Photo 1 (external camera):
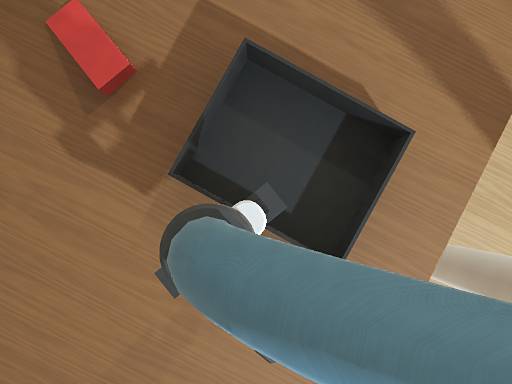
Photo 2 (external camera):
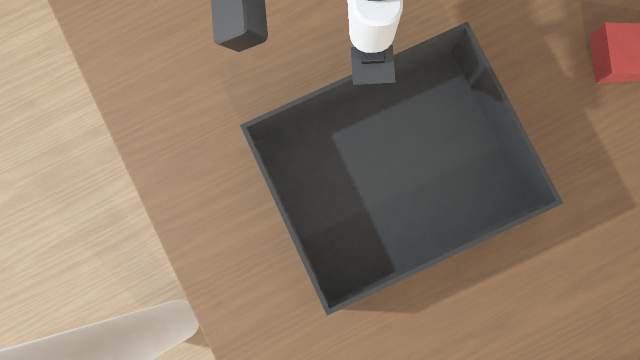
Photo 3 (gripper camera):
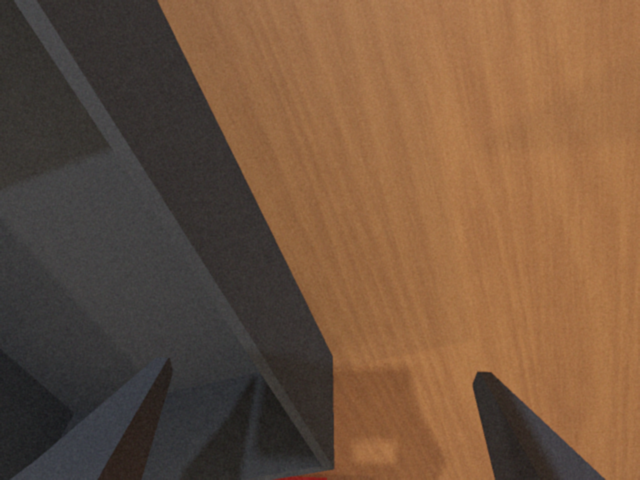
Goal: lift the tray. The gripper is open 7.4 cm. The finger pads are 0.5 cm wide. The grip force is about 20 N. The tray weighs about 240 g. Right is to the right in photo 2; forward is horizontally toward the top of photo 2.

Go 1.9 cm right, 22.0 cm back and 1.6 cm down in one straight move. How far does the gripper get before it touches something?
All the way
